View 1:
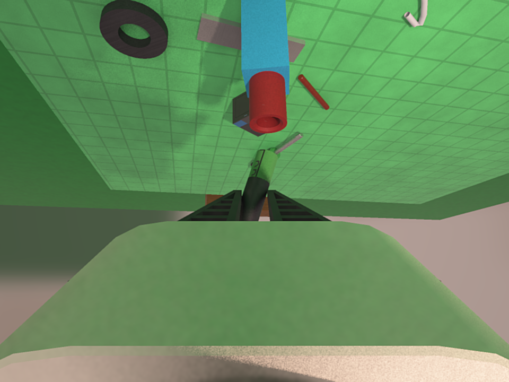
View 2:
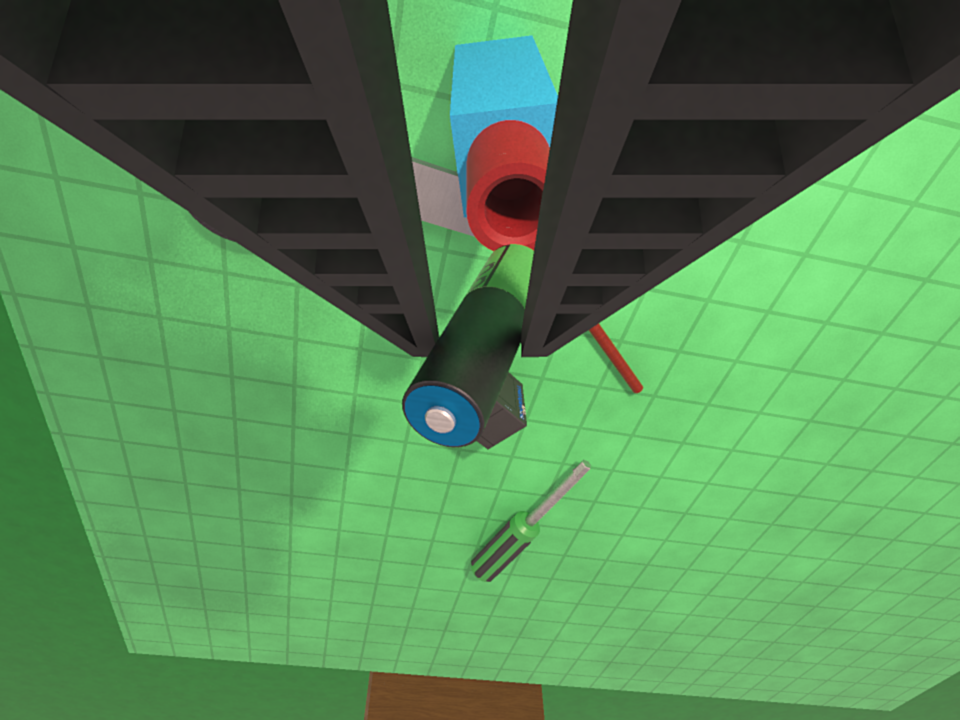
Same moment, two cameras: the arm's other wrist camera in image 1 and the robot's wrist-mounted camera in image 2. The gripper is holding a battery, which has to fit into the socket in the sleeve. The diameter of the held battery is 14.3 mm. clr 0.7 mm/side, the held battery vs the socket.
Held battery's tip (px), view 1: (267, 154)
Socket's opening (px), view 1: (268, 124)
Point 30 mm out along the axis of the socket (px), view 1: (269, 167)
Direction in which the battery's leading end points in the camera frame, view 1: [0.29, -0.90, 0.31]
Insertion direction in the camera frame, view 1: [-0.02, -0.95, 0.30]
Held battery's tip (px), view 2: (516, 272)
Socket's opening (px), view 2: (516, 211)
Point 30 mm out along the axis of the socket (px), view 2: (525, 275)
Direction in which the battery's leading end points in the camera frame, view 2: [0.29, -0.59, 0.76]
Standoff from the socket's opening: 0.0186 m
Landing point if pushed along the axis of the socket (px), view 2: (512, 234)
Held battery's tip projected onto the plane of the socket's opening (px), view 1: (266, 128)
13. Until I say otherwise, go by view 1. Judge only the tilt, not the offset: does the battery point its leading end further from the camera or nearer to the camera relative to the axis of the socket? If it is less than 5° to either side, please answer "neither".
neither
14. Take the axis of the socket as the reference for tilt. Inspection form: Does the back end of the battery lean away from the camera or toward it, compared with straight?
The back end leans 3° toward the camera.
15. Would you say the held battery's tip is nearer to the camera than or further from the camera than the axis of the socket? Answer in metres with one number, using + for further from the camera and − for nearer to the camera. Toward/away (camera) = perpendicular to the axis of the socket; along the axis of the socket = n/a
0.0060
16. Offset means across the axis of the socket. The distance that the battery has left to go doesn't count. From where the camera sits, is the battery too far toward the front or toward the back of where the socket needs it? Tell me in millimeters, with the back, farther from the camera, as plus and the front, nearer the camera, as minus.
+6.0 mm
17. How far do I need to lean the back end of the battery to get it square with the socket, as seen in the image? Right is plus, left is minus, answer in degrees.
18°
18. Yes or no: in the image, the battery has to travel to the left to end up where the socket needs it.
No
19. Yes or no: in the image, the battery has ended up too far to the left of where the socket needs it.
Yes
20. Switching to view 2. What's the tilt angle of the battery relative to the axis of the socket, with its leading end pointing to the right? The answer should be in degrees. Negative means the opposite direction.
17
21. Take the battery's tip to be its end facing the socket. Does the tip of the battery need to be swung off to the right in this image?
No.
